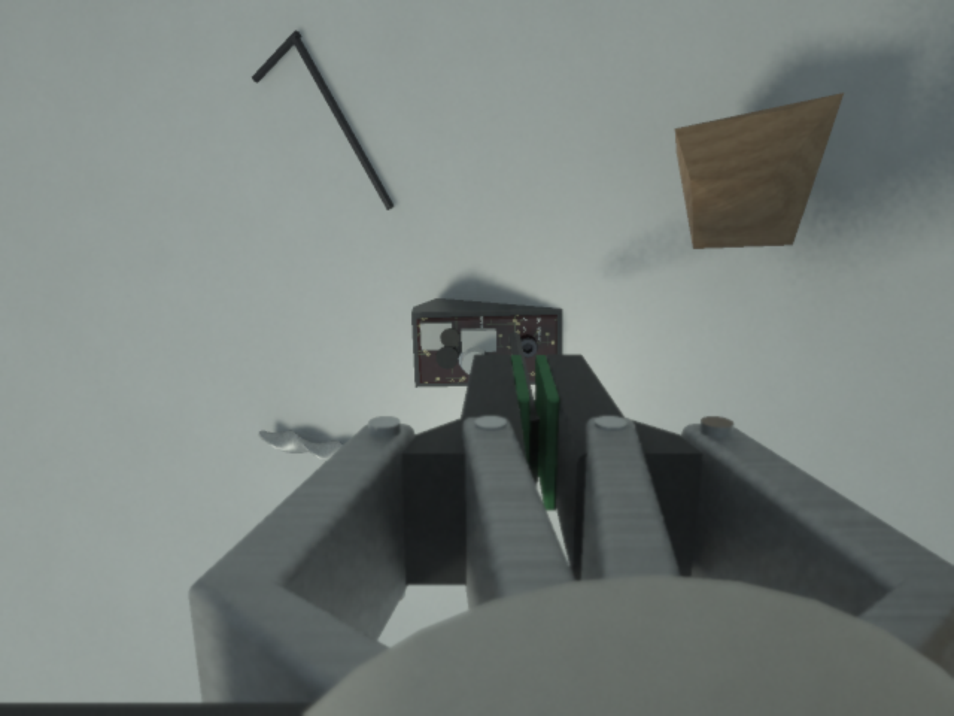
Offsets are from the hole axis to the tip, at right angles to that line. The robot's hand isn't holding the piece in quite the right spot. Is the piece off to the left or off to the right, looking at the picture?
It's off to the left.
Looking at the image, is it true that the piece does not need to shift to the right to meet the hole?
No
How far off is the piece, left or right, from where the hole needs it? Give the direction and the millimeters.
5.5 mm left
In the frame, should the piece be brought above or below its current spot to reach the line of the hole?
Below
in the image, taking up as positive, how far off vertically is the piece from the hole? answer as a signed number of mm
+9.6 mm
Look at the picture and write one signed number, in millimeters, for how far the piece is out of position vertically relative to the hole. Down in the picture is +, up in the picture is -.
-9.6 mm
